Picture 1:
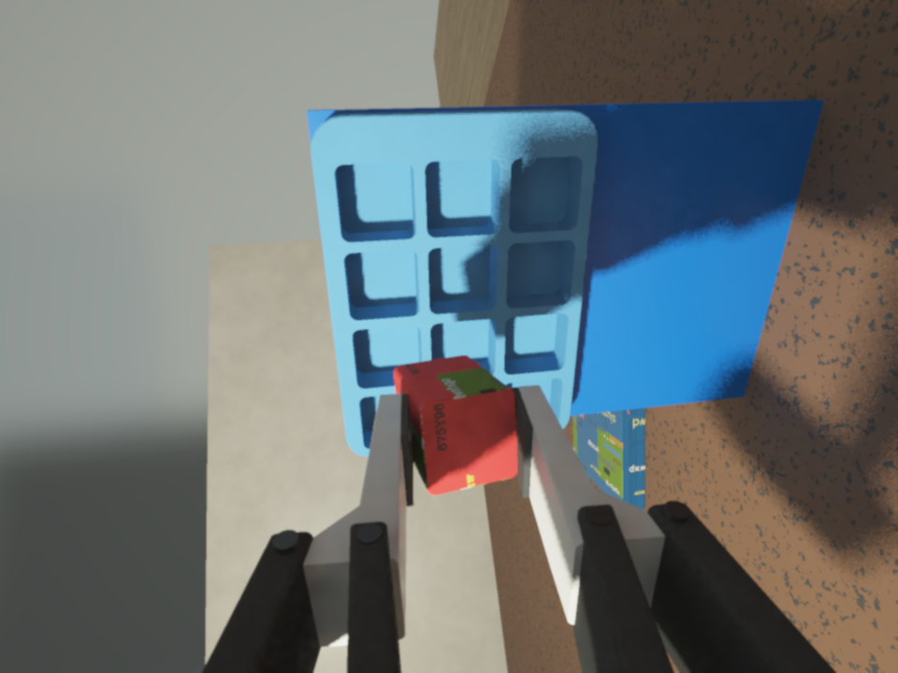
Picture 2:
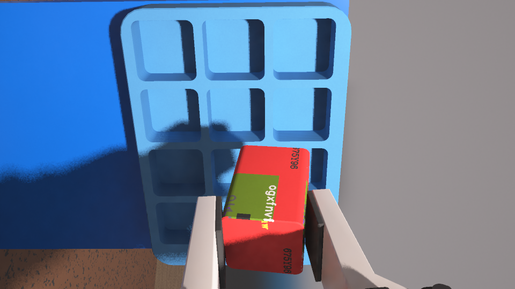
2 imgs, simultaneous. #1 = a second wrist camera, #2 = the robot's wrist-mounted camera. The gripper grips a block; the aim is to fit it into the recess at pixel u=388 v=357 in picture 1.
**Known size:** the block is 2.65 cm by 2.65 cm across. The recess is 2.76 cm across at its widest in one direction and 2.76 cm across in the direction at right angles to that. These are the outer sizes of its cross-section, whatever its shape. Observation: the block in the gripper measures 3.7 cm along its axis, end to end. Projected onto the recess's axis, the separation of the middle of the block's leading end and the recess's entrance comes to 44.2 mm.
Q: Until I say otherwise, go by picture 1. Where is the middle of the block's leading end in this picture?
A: (435, 397)

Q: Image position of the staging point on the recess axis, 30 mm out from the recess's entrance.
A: (392, 396)

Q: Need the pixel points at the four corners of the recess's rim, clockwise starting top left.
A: (351, 330), (420, 324), (422, 383), (357, 389)

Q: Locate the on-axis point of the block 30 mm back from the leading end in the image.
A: (463, 431)

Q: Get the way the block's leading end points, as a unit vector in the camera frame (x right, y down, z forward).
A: [-0.29, -0.20, 0.94]

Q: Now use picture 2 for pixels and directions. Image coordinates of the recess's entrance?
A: (301, 115)

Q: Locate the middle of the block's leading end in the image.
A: (275, 172)

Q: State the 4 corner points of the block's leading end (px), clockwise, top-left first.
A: (240, 144), (310, 147), (308, 198), (244, 194)

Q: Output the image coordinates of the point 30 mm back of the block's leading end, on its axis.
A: (265, 230)

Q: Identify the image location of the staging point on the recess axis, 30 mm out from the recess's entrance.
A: (307, 141)

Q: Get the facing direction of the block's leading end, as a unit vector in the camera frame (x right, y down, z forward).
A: [0.14, -0.61, 0.78]

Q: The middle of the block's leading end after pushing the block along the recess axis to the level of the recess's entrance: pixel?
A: (272, 129)

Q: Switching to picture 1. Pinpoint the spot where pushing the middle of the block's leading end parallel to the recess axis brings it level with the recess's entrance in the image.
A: (421, 339)

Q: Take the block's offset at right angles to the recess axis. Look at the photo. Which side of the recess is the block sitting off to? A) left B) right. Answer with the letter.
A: B

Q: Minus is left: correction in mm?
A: -14.5 mm

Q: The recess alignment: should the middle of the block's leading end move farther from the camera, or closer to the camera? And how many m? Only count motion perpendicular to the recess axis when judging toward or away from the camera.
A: farther, 0.0056 m

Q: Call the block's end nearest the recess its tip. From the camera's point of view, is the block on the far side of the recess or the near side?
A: The near side

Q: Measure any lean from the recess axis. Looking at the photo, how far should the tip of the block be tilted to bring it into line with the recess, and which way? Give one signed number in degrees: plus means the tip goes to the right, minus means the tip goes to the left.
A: 9°

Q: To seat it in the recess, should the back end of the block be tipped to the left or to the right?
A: left

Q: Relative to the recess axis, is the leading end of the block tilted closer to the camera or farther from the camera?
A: farther
